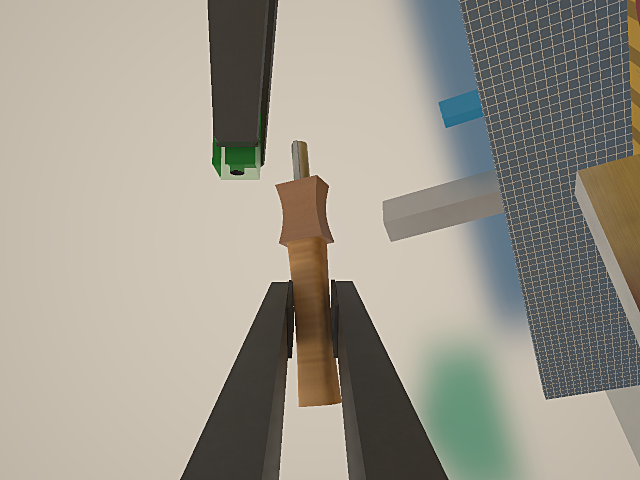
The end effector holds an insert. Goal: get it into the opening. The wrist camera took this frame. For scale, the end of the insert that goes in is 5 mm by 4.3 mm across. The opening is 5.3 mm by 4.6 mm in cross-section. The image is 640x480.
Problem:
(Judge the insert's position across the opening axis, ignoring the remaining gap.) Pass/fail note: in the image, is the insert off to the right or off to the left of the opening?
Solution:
Off to the right
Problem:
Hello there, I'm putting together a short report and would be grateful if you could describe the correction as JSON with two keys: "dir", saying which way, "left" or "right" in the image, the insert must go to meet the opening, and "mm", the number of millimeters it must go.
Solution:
{"dir": "left", "mm": 17.8}
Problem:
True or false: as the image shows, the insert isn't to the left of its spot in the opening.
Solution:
True
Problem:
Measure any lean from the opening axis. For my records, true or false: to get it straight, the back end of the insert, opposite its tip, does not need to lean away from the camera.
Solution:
False
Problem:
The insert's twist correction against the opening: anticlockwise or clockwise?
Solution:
The twist correction is clockwise.
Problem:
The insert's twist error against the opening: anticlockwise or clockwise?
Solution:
The twist error is anticlockwise.
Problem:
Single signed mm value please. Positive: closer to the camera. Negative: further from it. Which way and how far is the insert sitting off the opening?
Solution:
29.1
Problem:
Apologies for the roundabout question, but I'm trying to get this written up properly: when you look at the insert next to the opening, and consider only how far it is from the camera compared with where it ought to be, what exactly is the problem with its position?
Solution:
It's too close to the camera
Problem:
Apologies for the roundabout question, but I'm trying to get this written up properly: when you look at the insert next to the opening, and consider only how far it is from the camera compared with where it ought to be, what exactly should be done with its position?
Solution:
Move it farther from the camera
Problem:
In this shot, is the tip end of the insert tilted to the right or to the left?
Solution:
It's tilted to the left.
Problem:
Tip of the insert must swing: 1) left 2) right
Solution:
2
